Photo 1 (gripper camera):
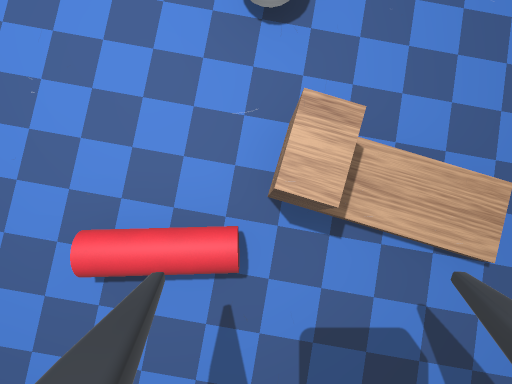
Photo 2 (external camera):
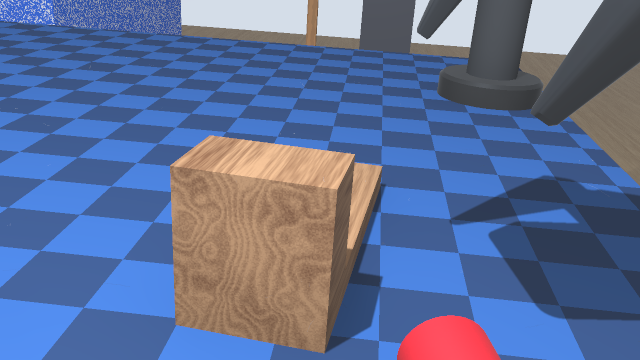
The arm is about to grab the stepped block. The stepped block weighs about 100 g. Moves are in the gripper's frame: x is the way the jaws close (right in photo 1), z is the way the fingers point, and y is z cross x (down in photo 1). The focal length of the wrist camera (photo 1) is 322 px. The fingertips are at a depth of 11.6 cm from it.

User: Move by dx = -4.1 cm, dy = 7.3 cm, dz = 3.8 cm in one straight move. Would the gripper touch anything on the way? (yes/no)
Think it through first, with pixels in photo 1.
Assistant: Path of the gripper's tip: [309, 276] to [214, 333]
Height above the table: 9.4 cm to 2.5 cm
Nothing is in the way.
Answer: no

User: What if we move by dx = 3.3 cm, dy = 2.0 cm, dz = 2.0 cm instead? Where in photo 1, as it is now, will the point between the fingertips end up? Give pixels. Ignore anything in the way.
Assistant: [371, 281]

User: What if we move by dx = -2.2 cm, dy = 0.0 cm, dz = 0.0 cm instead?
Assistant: [249, 276]

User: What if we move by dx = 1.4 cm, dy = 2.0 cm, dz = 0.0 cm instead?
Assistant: [340, 316]

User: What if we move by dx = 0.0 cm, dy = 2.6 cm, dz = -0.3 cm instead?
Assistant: [305, 334]

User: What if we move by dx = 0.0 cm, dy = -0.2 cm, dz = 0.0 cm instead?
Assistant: [310, 271]

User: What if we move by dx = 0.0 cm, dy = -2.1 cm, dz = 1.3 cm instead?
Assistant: [308, 209]
